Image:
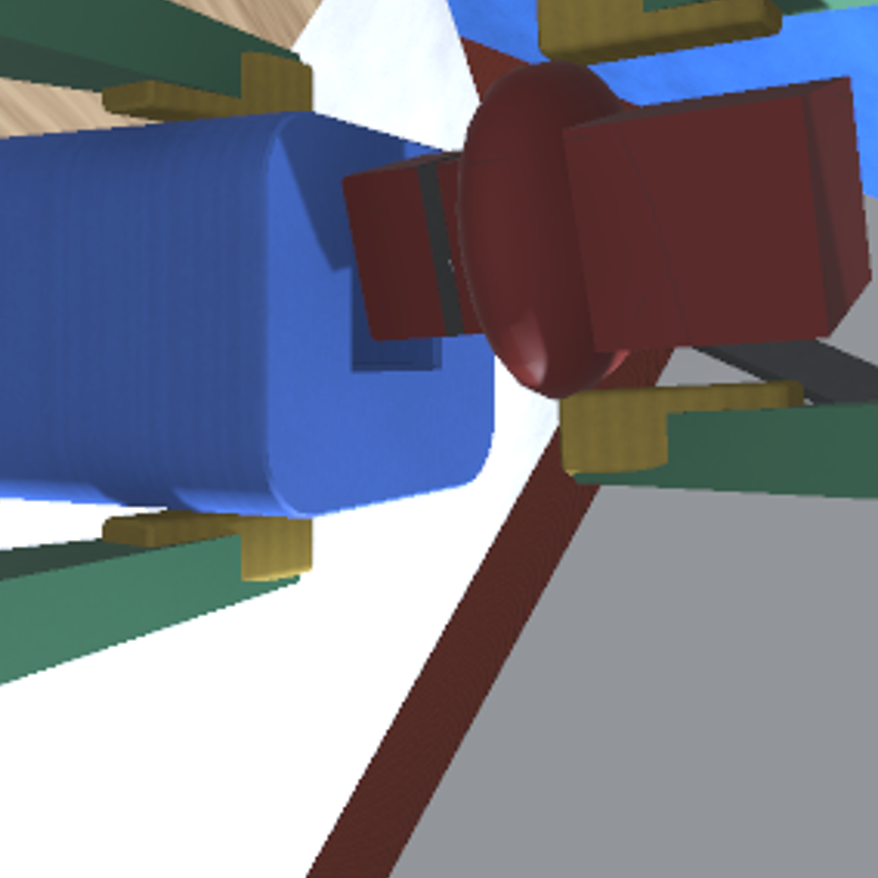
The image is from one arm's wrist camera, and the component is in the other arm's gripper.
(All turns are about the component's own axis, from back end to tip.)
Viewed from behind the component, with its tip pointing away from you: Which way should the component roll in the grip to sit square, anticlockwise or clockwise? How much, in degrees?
clockwise, 14.9°
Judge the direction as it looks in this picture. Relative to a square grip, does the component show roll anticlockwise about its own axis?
yes
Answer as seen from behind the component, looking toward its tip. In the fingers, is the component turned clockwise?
no
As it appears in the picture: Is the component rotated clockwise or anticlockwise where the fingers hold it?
anticlockwise
